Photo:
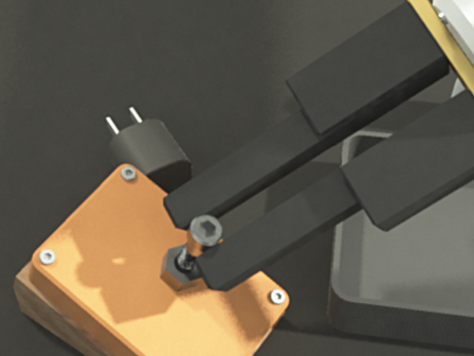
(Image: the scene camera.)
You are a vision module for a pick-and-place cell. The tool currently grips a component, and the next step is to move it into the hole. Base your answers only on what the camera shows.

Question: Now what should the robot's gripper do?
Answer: It's lined up and straight, so push it straight in.
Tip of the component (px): (186, 260)
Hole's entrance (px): (185, 263)
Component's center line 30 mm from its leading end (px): (206, 230)
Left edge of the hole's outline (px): (174, 262)
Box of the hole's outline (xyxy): [174, 252, 196, 273]
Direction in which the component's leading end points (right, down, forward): [-0.23, 0.45, 0.86]
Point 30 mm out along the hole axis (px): (204, 234)
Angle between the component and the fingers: 53°
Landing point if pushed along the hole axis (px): (185, 263)
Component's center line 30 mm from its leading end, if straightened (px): (206, 230)
